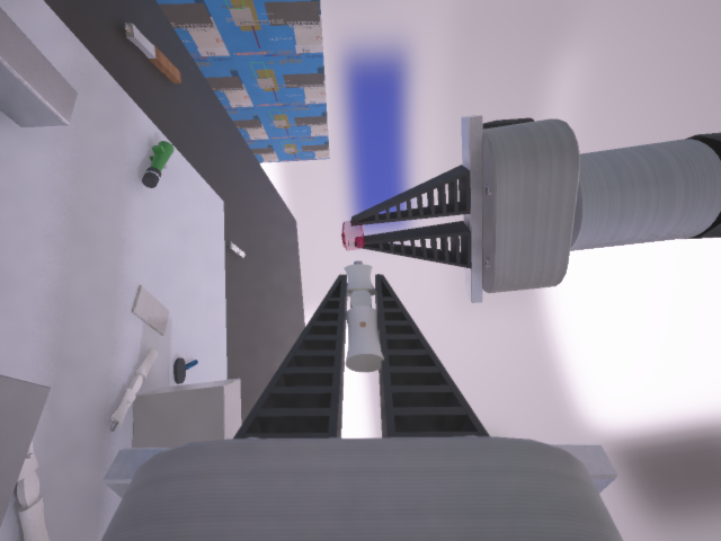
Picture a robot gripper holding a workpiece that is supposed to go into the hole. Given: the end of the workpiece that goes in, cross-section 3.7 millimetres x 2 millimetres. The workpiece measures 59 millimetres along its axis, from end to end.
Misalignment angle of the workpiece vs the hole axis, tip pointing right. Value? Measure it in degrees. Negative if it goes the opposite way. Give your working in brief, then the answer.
Tip at (358,263)
50 mm back along its center line: (363,341)
If it were straight, that would be at (360,342)
The difference has a component of 3.6 px right
At about 3.8 px/mm, that's 3.6 / 3.8 = 0.9 mm
Its rear end leans asin(0.9 / 50) = 1° that way, so its tip points left
Answer: -1
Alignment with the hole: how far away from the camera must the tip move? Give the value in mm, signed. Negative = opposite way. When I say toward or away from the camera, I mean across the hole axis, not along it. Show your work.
Tip at (358,263), hole at (352,244)
Gap along the axis ≈ 21.0 mm
Pushed straight in, it lands at (357,244)
Its miss has a component of 0.4 px closer to the camera
Scale that way ≈ 2.02 px/mm
Offset = 0.4 / 2.02 = 0.2 mm
Answer: +0.2
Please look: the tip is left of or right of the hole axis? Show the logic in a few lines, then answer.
Tip at (358,263), hole at (352,244)
Gap along the axis ≈ 21.0 mm
Pushed straight in, it lands at (357,244)
Its miss has a component of 4.9 px right
Scale that way ≈ 2.17 px/mm
Offset = 4.9 / 2.17 = 2.3 mm
Answer: right
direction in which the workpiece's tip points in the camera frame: [-0.04, -0.41, 0.91]
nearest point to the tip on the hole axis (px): (352,263)
